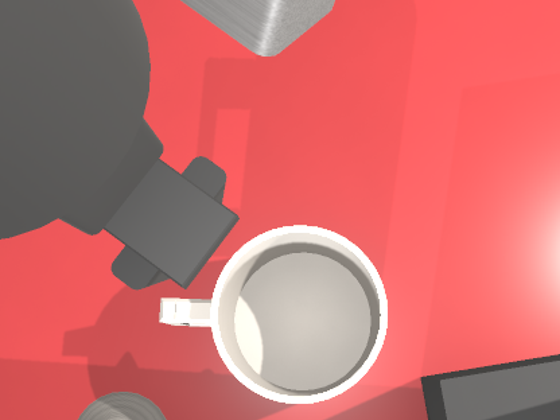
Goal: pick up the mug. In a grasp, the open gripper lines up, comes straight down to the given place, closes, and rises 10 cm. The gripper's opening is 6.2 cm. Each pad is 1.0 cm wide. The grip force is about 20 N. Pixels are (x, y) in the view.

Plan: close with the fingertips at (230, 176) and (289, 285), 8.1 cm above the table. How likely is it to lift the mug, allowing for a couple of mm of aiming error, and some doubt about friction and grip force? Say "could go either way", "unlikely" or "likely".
unlikely
